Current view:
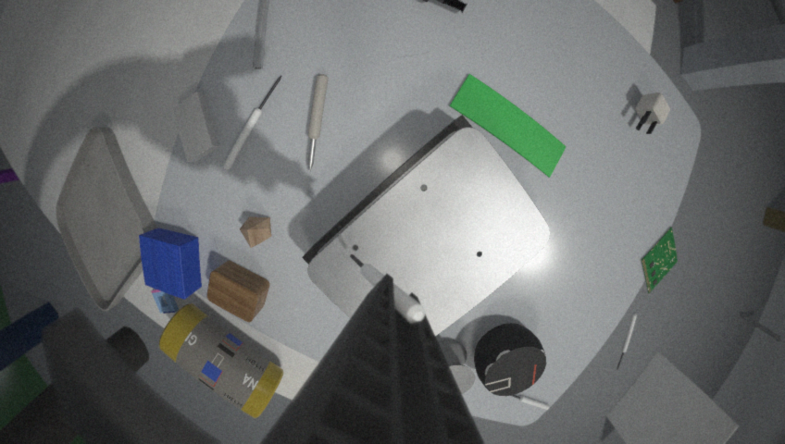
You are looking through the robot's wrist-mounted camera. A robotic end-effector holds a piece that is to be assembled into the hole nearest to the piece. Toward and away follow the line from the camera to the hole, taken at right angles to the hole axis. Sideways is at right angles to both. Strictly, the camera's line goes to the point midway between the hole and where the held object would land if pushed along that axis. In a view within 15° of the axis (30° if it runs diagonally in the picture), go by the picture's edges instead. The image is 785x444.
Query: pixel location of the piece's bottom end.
(350, 254)

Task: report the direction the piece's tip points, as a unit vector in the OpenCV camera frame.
[-0.38, -0.12, 0.92]

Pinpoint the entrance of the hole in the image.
(355, 247)

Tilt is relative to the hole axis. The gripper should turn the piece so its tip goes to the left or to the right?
So the tip goes to the right.

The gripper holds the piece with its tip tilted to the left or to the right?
The tip is tilted to the left.

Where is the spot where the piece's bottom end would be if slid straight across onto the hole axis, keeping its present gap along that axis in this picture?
(354, 250)

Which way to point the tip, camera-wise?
Toward the camera.

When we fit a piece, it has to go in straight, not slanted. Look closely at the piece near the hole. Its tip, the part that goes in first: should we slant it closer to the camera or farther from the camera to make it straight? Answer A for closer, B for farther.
A

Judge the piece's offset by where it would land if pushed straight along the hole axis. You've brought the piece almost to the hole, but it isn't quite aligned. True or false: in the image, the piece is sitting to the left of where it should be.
True

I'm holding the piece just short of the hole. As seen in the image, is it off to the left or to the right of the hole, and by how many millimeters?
To the left, 0.9 mm

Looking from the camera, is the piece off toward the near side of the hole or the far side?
Far side

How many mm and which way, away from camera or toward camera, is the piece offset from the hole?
3.3 mm away from the camera.

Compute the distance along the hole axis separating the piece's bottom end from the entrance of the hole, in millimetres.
5.8

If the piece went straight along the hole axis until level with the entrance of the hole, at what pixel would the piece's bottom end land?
(351, 251)
